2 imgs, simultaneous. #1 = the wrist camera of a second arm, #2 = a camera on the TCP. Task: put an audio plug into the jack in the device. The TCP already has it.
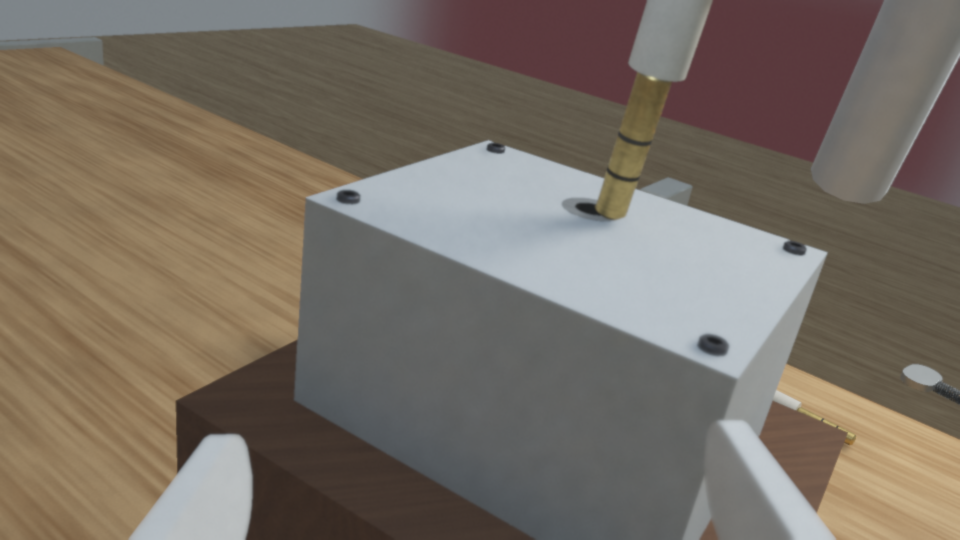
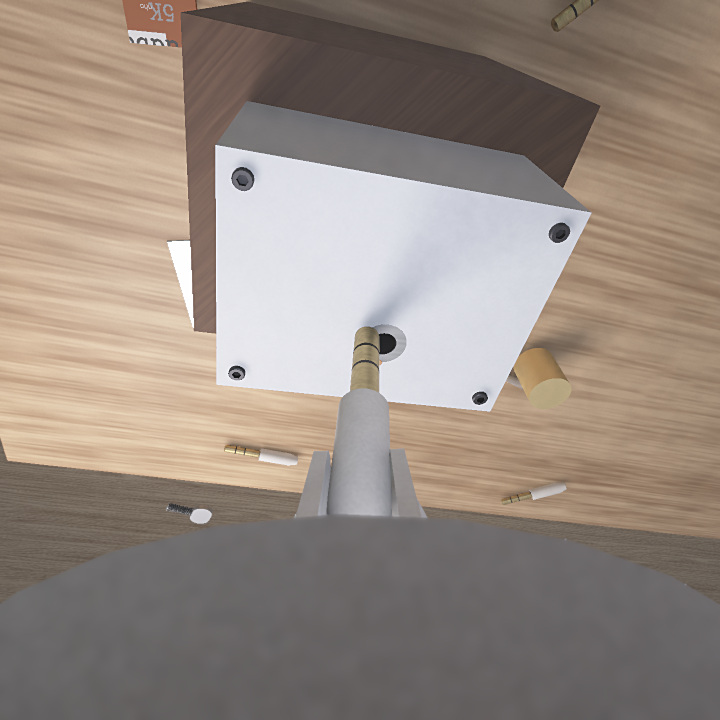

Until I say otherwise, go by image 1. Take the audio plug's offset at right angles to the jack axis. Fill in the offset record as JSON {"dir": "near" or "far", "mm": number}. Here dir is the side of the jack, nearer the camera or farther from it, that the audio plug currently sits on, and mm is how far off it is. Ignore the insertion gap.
{"dir": "near", "mm": 5}
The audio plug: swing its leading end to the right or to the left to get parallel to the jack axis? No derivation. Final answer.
Right
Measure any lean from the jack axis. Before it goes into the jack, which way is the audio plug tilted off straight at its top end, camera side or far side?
Camera side
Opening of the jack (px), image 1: [591, 209]
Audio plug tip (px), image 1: [609, 214]
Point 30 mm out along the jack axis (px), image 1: [624, 62]
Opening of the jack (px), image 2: [383, 343]
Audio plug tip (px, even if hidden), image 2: [367, 335]
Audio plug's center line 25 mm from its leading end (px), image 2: [364, 393]
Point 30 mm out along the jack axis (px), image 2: [396, 427]
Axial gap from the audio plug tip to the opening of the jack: 1 mm
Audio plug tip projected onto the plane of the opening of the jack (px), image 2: [366, 332]
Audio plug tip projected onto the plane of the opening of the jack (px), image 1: [608, 220]
